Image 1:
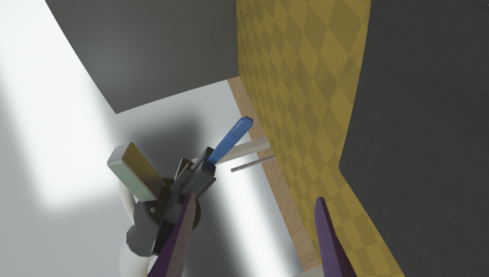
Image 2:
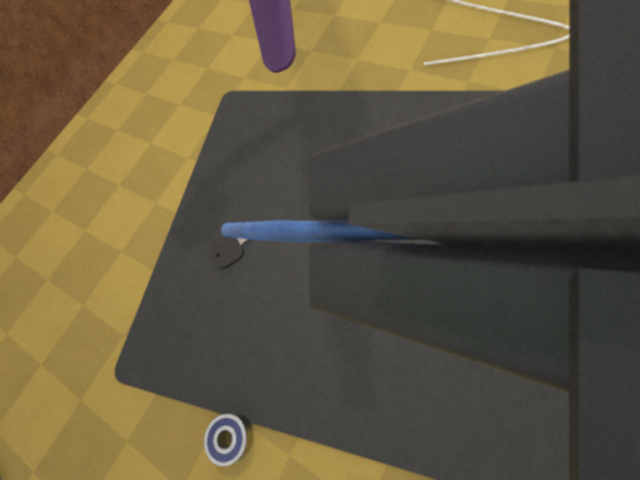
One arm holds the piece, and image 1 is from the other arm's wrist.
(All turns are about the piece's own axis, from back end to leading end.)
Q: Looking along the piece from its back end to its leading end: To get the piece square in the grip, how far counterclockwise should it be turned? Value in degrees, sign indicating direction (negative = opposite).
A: 8
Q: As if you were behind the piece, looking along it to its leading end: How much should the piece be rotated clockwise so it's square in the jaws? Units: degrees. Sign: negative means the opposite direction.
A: -8
